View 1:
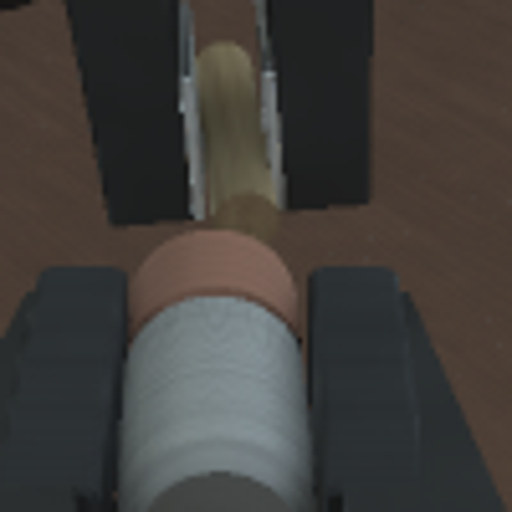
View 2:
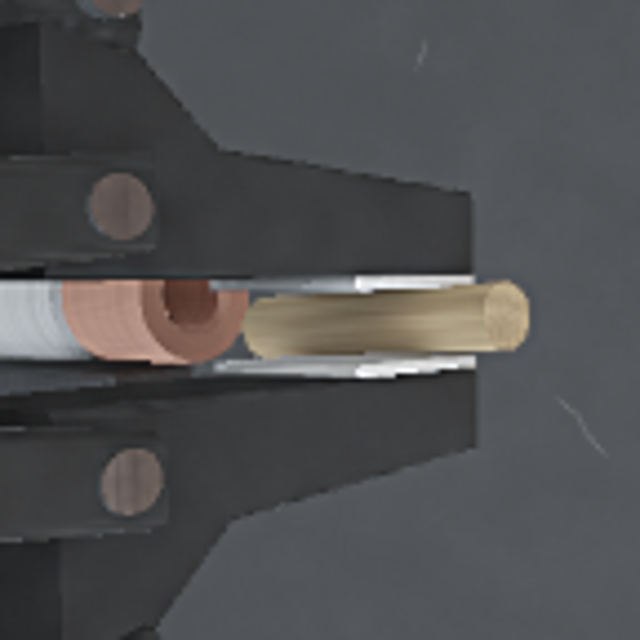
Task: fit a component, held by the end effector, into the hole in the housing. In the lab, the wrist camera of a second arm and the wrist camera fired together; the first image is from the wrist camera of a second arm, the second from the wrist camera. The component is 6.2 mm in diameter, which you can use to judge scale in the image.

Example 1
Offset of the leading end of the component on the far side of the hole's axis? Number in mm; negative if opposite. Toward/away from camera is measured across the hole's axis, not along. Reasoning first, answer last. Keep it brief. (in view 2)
View 2: tip at [268, 327], hole at [197, 294]
View 1: tip at [246, 221], hole at [213, 306]
Let g be the gap along the axis, d the offset away from view 2's camera, and s the offset downward in view 2
s ≈ 3.4 mm
In view 2 it looks 6.5 mm out along the axis: 0.69 g + 0.72 d - 0.01 s = 6.5
In view 1 it looks 7.5 mm out along the axis: 0.45 g - 0.89 d + 0.09 s = 7.5
Solving: g = 11.7 mm, d = -2.2 mm
Answer: -2.2
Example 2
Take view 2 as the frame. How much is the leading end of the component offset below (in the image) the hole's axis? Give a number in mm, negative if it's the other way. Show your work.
Tip at [268, 327], hole at [197, 294]
Gap along the axis ≈ 11.7 mm
Pushed straight in, it lands at [180, 326]
Its miss has a component of 32.5 px down in the image
Scale that way ≈ 9.43 px/mm
Offset = 32.5 / 9.43 = 3.4 mm
Answer: 3.4
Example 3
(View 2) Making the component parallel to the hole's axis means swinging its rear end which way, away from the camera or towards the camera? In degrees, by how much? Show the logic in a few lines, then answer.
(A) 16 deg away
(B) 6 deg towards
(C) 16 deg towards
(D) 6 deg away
If it were straight, the component would be seen about 46° from end-on
It's seen about 40° from end-on
Its rear end leans 46 - 40 = 6° towards the camera, so its tip points away from the camera
Answer: D
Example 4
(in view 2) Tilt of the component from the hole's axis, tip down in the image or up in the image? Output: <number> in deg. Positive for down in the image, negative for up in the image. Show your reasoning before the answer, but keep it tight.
Tip at [268, 327]
30 mm back along its center line: [496, 316]
If it were straight, that would be at [520, 329]
The difference has a component of 13.1 px up in the image
At about 10.74 px/mm, that's 13.1 / 10.74 = 1.2 mm
Its rear end leans asin(1.2 / 30) = 2° that way, so its tip points down in the image
Answer: 2
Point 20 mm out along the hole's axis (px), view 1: [210, 210]
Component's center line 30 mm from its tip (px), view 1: [223, 74]
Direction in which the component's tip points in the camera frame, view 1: [0.08, 0.37, -0.92]
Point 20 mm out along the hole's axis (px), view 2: [349, 293]
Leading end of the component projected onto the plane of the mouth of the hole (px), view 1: [249, 279]
